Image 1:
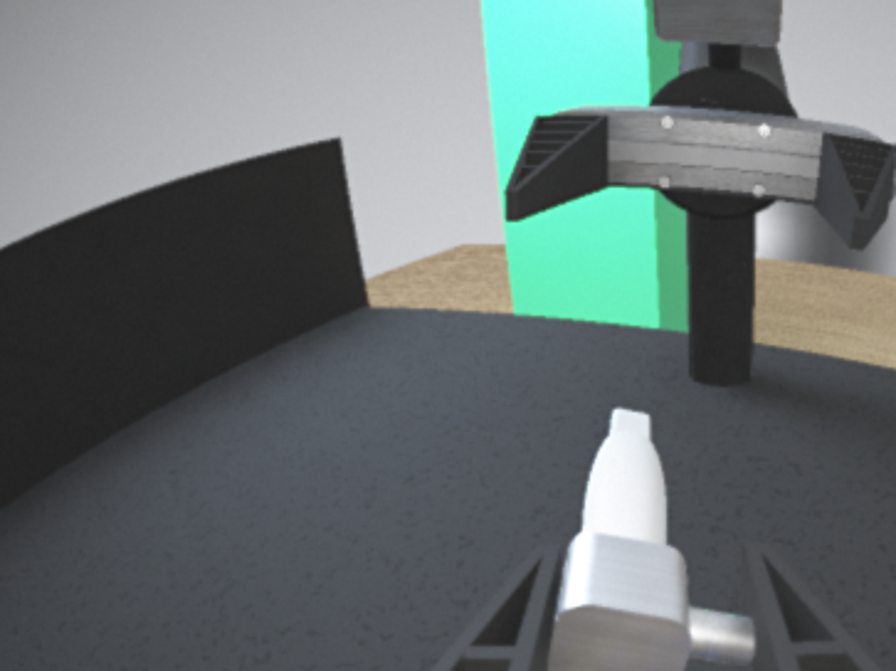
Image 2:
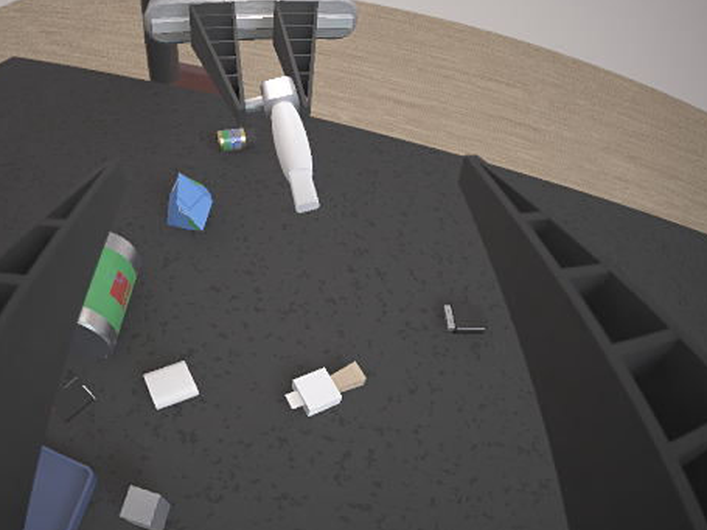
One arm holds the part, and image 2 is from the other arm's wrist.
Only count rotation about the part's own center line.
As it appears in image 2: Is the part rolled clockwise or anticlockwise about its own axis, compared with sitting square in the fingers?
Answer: Anticlockwise
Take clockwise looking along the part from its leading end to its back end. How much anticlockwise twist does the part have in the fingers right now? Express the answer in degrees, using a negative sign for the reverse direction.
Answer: 14
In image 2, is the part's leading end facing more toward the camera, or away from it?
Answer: Toward
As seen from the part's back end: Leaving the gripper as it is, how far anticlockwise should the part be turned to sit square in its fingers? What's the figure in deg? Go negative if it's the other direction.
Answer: 14
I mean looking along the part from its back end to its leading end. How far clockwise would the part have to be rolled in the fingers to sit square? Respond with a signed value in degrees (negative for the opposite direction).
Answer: -14
